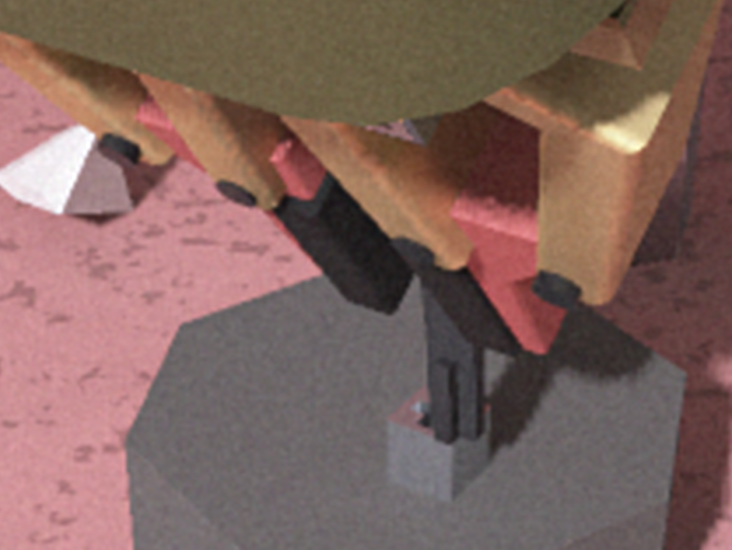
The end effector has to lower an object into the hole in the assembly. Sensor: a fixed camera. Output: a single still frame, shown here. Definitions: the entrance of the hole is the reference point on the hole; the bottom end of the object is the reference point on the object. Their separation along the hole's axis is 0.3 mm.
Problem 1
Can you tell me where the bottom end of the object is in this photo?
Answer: [456, 430]
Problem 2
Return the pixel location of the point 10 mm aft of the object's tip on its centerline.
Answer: [456, 355]
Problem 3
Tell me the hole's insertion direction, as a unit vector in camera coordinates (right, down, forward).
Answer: [0.04, 0.77, 0.64]
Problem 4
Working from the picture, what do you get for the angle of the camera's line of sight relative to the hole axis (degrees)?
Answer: 56
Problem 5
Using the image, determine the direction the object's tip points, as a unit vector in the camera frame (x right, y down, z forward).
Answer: [0.07, 0.78, 0.62]
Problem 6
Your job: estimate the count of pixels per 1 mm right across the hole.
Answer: 8.7
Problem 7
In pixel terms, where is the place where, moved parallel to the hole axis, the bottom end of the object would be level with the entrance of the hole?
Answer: [456, 432]
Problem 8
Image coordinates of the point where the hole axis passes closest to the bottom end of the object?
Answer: [439, 411]
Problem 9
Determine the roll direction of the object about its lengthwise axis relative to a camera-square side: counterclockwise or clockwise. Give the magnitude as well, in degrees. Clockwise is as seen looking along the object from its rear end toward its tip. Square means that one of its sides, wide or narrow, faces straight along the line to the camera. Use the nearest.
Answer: 32 degrees clockwise
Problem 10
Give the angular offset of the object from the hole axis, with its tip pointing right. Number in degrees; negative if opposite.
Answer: 2
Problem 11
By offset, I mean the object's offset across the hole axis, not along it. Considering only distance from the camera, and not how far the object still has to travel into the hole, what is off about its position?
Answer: It is too close to the camera
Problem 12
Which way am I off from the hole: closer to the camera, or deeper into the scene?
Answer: Closer to the camera.
